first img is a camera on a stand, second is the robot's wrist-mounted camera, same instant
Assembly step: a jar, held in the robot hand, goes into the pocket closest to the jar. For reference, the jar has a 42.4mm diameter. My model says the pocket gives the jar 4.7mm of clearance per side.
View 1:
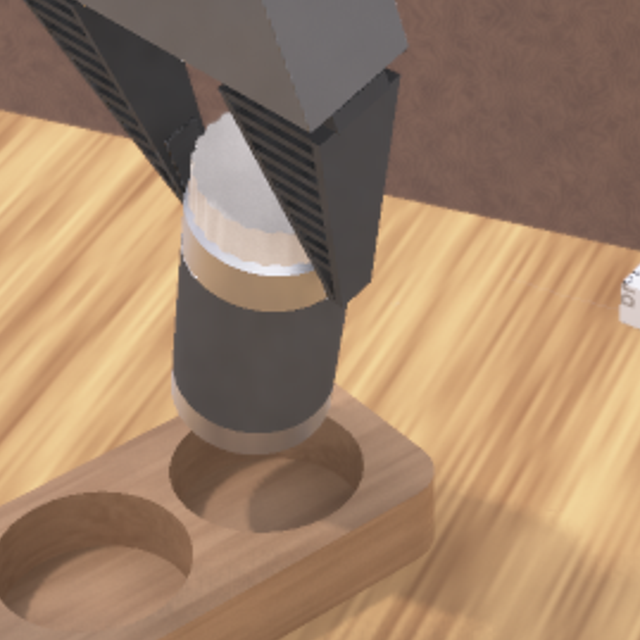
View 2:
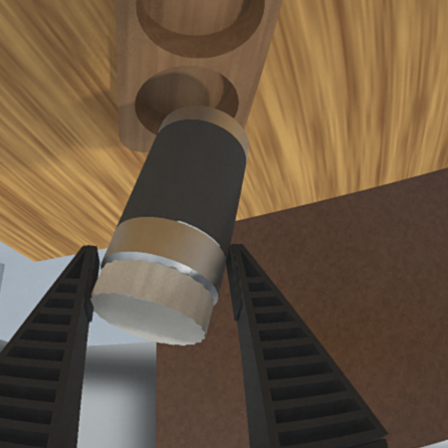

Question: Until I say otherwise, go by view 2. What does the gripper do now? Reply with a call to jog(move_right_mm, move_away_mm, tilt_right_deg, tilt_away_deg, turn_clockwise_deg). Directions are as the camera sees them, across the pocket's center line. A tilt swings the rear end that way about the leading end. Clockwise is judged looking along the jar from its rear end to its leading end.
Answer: jog(-6.8, -2.9, 16, 8, 0)
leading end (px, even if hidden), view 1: (251, 391)
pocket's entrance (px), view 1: (266, 466)
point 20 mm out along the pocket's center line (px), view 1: (263, 408)
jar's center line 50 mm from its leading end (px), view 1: (265, 274)
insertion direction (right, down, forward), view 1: [0.05, 0.81, 0.58]
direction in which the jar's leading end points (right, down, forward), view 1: [-0.07, 0.62, 0.78]
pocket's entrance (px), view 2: (187, 107)
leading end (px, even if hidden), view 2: (204, 139)
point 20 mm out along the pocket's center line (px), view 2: (189, 136)
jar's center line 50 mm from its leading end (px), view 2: (177, 225)
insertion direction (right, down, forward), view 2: [0.00, -0.83, 0.56]
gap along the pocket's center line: 20.2 mm
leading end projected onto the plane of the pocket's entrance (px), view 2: (201, 110)
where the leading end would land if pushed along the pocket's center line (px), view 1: (254, 450)
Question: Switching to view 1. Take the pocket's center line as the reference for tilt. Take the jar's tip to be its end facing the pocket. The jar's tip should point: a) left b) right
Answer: b
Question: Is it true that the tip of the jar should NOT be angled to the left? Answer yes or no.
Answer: yes
